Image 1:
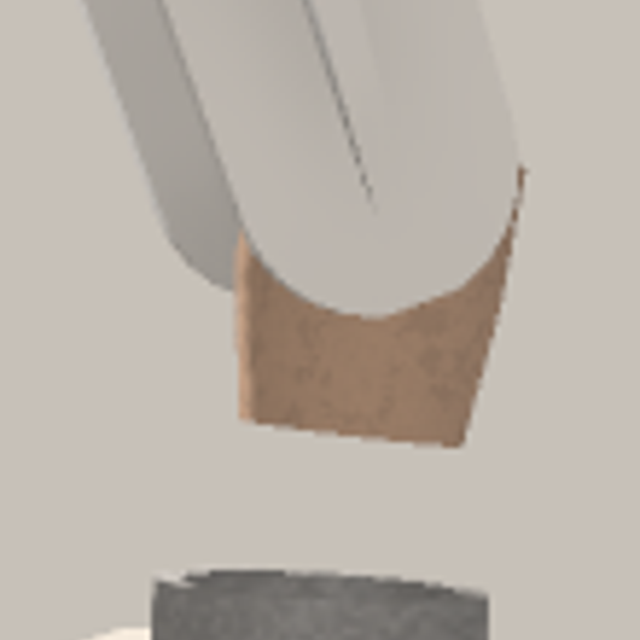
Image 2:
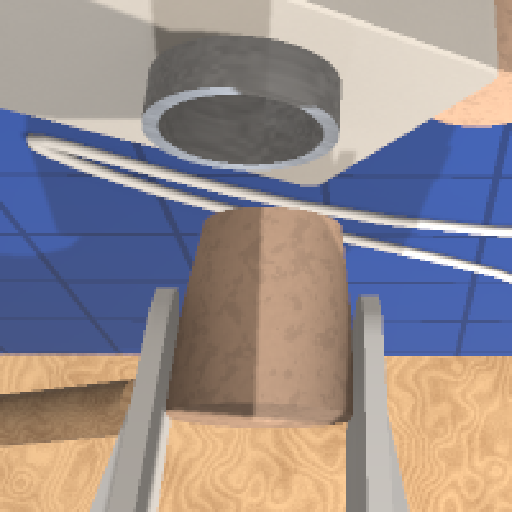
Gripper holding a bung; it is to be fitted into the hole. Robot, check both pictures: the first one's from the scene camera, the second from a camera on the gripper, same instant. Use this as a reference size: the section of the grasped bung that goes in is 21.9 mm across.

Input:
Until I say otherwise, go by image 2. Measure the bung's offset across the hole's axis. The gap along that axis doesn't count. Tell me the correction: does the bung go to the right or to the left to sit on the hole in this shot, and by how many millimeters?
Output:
To the left, 5.4 millimeters
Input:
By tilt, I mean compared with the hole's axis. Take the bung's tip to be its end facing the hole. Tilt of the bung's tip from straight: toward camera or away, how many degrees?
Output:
Toward, 3.9°
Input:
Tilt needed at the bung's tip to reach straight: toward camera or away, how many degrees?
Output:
Away, 3.9°
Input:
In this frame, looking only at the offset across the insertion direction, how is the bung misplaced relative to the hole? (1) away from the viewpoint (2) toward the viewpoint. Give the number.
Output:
1
